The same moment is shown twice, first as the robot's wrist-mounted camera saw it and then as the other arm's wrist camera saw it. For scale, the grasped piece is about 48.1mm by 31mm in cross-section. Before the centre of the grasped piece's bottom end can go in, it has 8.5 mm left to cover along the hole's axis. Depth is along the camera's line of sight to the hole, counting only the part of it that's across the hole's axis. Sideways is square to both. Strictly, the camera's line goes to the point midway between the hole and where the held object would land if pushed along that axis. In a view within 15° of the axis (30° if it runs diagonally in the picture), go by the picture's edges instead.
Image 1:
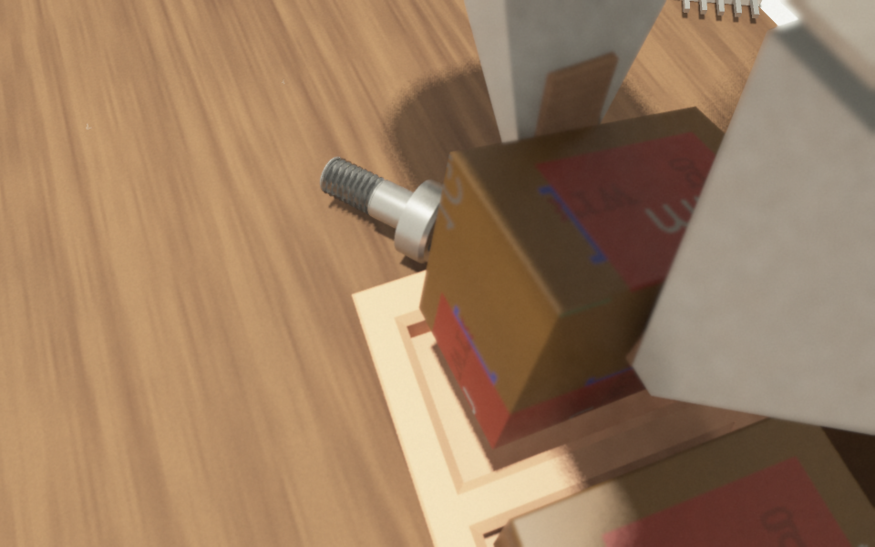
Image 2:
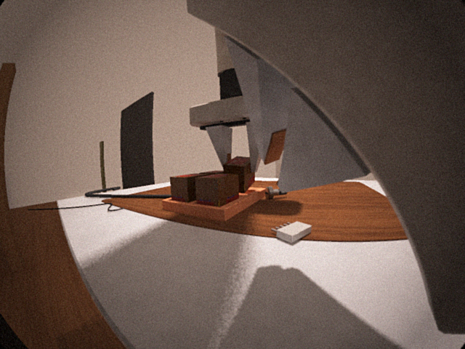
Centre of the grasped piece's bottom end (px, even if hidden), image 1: (562, 337)
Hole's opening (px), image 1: (550, 354)
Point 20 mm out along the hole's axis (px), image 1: (566, 315)
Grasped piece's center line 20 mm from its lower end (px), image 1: (596, 272)
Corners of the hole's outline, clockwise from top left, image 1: (405, 322), (623, 249), (705, 389), (463, 481)
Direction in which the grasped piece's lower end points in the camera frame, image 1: [-0.14, 0.63, 0.76]
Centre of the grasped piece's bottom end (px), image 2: (240, 185)
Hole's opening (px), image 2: (240, 191)
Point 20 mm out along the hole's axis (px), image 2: (240, 178)
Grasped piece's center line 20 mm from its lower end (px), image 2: (240, 173)
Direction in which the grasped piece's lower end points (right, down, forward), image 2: [0.02, 0.94, 0.34]
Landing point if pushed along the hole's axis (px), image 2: (240, 191)
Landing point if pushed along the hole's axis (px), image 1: (556, 353)
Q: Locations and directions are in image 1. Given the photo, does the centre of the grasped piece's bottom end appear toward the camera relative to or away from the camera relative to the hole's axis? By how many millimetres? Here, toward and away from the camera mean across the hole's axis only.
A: 0.8 mm away
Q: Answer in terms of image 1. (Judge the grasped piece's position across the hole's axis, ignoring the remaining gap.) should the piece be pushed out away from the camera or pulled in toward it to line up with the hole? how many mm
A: pulled in toward the camera, 0.8 mm
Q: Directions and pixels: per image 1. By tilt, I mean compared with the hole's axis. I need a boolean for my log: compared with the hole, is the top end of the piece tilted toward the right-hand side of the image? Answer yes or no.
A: yes
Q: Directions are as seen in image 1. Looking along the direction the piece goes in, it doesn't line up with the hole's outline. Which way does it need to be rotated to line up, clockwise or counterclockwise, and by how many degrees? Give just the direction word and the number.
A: clockwise 4.2
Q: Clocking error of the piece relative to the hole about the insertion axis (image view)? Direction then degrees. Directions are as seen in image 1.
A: CCW 4.2 deg
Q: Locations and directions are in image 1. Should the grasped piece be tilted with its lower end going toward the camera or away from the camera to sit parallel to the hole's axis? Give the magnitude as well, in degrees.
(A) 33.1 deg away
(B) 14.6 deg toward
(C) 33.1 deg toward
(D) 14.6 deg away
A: D
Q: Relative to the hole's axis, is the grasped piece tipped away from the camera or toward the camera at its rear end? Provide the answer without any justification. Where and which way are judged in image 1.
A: Away
